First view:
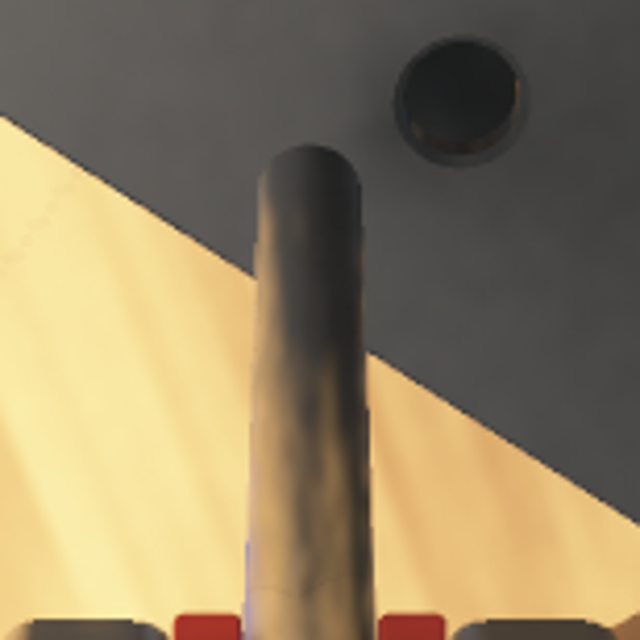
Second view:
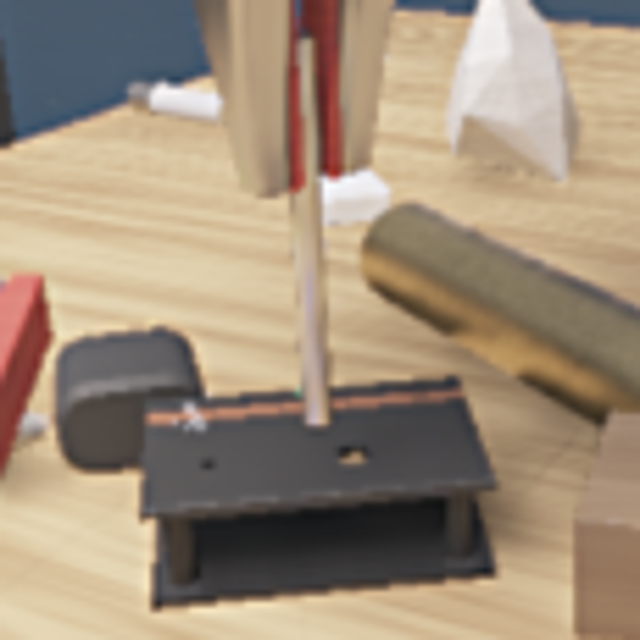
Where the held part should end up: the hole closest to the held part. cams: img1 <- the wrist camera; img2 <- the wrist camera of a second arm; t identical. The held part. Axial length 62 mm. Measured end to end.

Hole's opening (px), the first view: (462, 102)
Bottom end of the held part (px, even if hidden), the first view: (309, 188)
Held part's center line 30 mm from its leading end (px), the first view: (309, 516)
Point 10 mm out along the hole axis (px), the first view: (471, 184)
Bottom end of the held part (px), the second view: (318, 422)
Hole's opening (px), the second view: (353, 452)
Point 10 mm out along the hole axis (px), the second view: (350, 397)
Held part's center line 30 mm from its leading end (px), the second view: (308, 244)
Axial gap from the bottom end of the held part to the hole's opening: 8.4 mm
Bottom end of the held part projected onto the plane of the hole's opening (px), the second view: (321, 468)
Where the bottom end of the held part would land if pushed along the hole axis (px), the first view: (309, 120)
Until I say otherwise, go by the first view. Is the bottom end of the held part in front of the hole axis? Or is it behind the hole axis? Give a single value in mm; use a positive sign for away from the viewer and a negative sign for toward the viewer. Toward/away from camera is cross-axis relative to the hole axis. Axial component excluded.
0.3
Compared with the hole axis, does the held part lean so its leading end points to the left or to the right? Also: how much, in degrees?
0 degrees
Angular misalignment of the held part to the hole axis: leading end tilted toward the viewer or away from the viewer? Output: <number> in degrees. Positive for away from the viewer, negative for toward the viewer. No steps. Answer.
-1
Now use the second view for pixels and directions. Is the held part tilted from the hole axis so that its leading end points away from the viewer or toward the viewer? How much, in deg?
Away, 1 degree
